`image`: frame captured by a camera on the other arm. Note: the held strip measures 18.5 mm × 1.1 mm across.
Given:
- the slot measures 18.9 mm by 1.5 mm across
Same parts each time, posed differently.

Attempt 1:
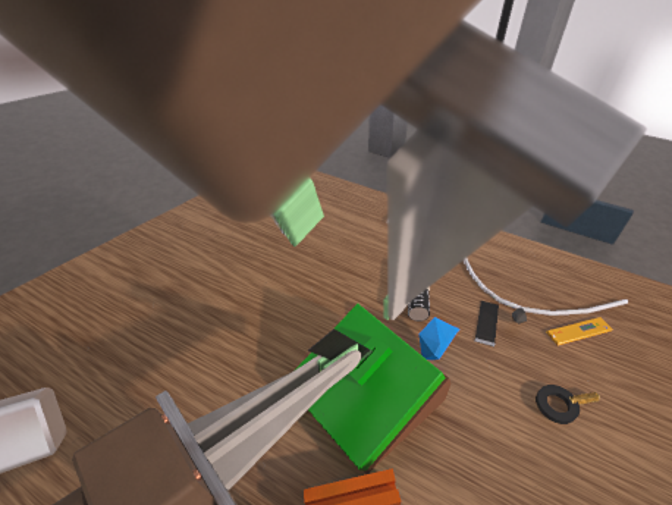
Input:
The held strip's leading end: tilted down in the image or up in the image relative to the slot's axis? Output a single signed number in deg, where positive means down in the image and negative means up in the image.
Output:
-6
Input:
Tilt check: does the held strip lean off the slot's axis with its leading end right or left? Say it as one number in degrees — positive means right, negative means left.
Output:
4
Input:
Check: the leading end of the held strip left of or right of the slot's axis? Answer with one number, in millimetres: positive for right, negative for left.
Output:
0.3
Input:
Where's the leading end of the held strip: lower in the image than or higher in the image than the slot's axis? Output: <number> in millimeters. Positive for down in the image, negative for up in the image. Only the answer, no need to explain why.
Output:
4.4
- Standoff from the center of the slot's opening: 10.4 mm

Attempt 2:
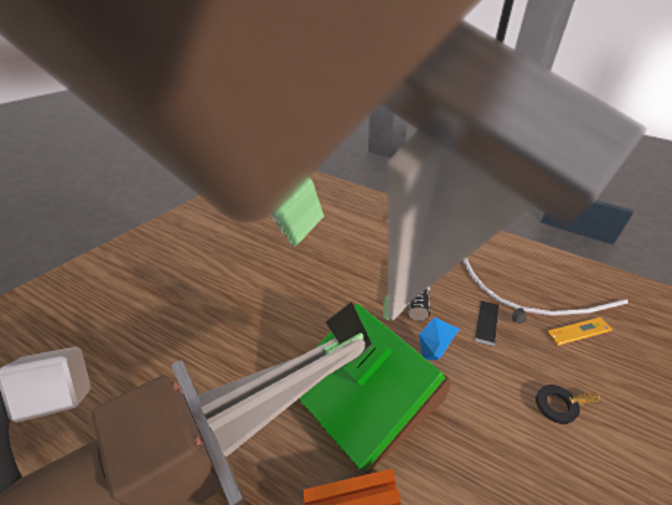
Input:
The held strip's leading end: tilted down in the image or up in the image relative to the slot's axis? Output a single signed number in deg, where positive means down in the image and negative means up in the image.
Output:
6
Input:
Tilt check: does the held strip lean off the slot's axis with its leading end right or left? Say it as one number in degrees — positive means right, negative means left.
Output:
-5
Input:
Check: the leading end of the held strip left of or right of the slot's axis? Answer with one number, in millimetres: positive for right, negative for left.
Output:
0.1
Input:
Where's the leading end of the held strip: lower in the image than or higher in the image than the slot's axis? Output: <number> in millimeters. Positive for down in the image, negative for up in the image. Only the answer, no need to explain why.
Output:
-0.1
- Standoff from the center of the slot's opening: 8.1 mm

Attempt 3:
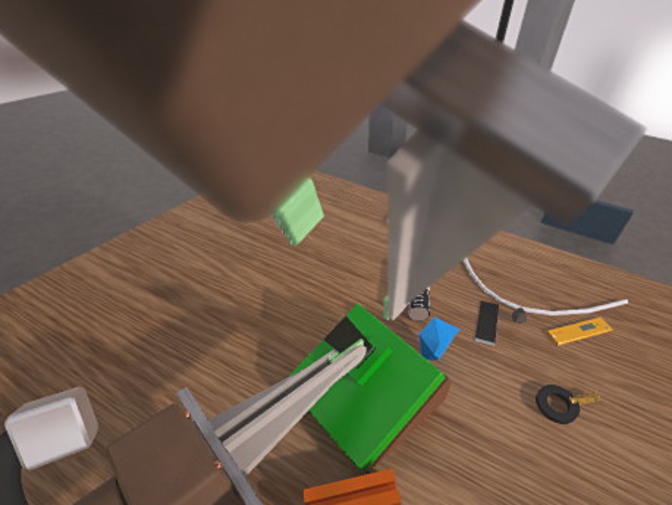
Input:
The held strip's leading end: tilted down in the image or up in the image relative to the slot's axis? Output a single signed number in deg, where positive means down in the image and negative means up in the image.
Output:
0
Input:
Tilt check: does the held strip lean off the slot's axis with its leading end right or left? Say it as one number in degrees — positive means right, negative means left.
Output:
0
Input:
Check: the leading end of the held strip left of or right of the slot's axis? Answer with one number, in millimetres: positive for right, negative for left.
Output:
0.0
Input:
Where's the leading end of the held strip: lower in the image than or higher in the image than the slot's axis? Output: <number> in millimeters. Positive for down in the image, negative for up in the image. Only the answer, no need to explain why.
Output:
0.0
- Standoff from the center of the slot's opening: 0.8 mm
